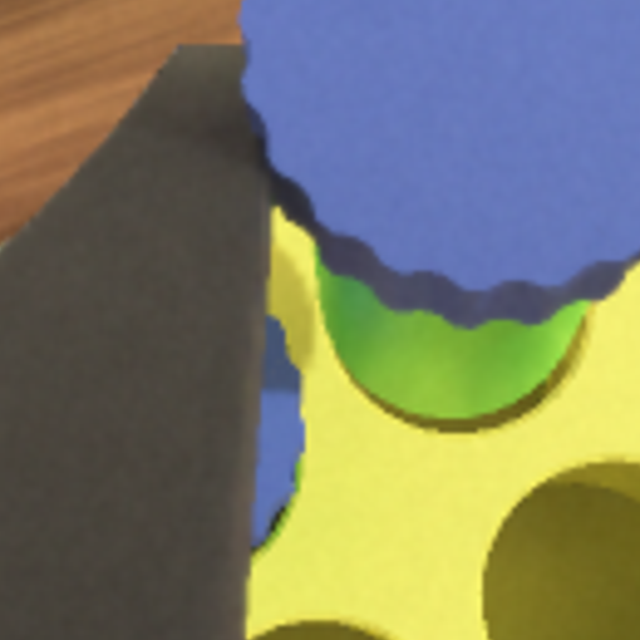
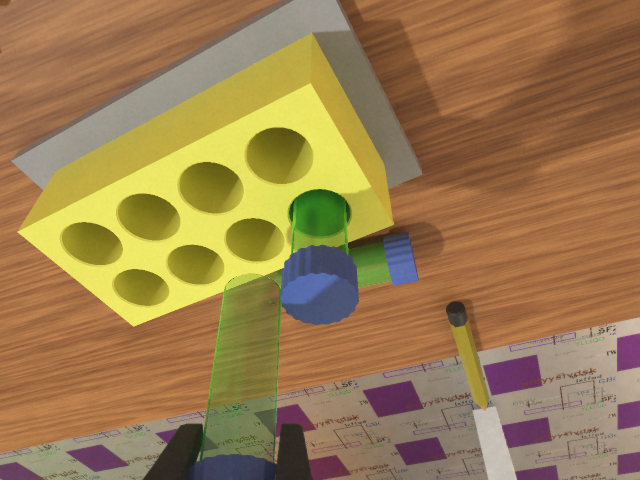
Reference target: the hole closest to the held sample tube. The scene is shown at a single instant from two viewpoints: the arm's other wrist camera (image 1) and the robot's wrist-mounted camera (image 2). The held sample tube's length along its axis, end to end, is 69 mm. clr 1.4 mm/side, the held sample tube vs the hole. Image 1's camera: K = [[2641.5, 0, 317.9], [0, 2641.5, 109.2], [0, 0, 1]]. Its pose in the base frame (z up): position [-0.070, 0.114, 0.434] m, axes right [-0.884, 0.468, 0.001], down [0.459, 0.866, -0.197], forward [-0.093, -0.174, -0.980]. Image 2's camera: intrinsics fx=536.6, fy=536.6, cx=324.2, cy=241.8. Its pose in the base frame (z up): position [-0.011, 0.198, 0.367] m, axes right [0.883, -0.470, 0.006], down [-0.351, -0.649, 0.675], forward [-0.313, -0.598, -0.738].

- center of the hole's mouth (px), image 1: (456, 300)
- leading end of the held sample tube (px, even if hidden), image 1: (448, 289)
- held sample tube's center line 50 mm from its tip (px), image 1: (478, 130)
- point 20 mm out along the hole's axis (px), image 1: (470, 264)
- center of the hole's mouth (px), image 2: (255, 241)
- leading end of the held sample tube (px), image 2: (253, 290)
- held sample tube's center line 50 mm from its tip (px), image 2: (238, 444)
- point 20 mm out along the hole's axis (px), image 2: (249, 283)
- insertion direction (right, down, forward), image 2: [-0.01, -0.67, 0.74]
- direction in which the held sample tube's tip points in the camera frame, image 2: [-0.03, -0.70, 0.72]
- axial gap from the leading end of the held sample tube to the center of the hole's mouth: 26 mm
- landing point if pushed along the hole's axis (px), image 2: (259, 236)
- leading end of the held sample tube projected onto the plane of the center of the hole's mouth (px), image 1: (432, 332)
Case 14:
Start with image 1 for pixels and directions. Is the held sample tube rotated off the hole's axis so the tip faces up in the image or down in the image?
down
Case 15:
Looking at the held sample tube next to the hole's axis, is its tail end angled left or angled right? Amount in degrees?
left, 1°
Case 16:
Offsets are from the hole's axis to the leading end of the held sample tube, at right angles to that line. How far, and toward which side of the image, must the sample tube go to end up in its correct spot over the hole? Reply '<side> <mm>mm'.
right 2mm
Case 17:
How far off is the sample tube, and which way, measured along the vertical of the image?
3 mm toward the bottom
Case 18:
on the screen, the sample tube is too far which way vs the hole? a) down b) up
a
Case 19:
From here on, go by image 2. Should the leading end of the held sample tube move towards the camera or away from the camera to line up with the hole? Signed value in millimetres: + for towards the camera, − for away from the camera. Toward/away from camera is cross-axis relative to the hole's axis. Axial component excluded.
-3
